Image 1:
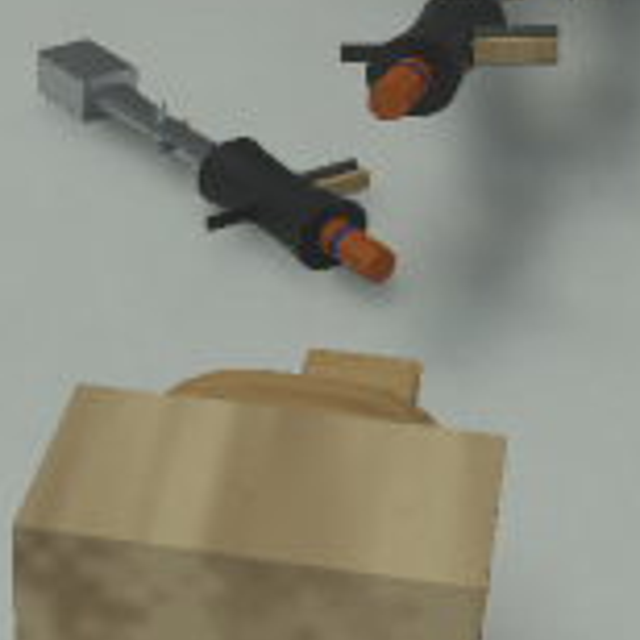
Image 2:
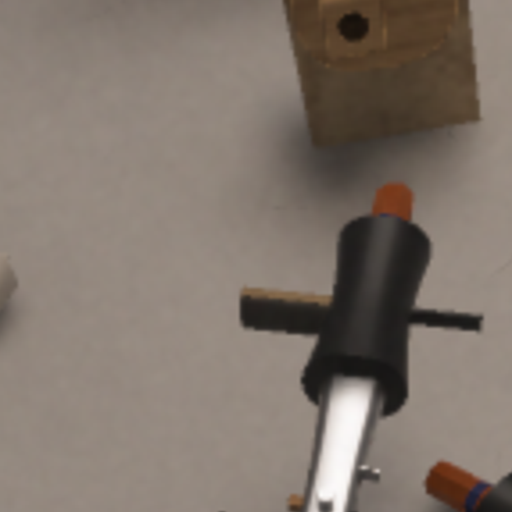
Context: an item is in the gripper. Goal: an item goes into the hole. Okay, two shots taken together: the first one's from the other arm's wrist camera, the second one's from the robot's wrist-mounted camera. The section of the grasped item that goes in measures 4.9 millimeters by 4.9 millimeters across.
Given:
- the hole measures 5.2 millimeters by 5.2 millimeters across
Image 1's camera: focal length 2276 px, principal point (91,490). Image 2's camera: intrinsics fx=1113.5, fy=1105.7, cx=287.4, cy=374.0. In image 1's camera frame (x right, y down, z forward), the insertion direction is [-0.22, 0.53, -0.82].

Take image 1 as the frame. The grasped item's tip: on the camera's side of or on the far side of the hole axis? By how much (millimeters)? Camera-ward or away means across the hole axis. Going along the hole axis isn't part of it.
Camera's side, 1.4 mm
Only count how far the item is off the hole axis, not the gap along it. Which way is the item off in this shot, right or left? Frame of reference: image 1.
It's off to the left.
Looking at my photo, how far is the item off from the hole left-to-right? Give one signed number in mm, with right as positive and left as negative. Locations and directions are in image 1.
-5.4 mm
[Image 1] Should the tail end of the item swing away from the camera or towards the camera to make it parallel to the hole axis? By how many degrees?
Towards, 3.5°
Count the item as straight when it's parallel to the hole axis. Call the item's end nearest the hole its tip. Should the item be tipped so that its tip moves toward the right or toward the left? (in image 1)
Its tip should move toward the right.
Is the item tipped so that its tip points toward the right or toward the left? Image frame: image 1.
Its tip points toward the left.
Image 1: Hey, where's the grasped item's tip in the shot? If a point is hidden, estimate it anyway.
(387,102)
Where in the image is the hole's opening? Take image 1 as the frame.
(360,401)
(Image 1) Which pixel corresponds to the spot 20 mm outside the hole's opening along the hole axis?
(384,303)
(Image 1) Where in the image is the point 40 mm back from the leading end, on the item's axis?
(473,15)
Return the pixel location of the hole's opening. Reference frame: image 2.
(353,27)
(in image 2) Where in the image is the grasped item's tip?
(395,197)
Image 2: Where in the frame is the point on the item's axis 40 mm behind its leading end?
(346,423)
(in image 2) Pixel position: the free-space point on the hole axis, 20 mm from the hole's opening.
(354,74)
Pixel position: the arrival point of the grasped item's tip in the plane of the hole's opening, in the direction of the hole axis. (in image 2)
(380,10)
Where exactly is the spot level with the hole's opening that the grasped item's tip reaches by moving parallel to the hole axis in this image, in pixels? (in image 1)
(307,374)
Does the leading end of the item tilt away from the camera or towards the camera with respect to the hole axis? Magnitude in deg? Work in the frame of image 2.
Towards, 6.2°
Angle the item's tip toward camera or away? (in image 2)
away
